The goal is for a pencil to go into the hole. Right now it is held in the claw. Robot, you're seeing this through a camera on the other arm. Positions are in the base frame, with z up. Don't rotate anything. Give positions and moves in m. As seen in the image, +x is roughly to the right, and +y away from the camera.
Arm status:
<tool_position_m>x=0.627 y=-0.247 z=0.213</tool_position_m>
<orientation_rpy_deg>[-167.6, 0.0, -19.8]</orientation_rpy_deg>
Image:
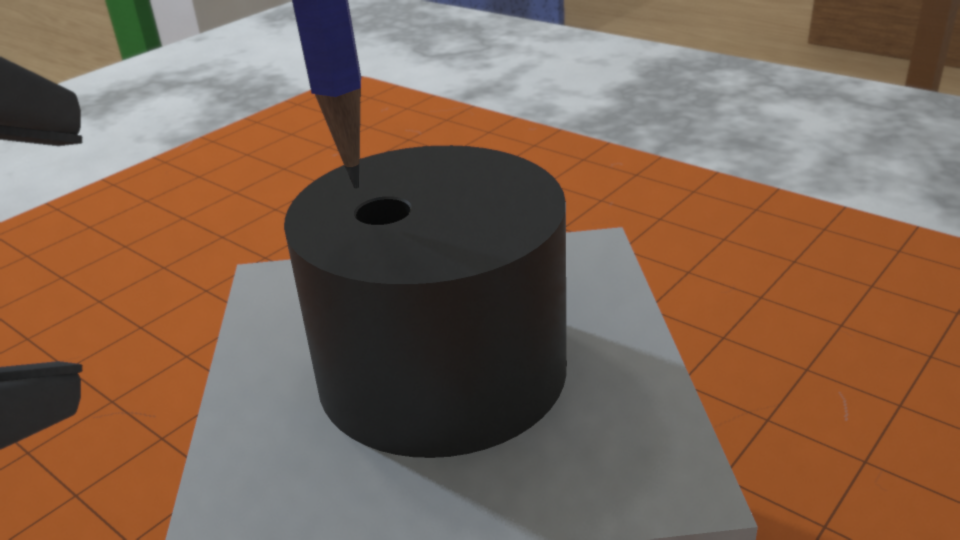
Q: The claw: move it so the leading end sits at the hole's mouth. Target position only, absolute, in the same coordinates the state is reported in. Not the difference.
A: x=0.631 y=-0.244 z=0.207

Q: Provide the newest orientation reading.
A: [-167.6, 0.0, -19.8]
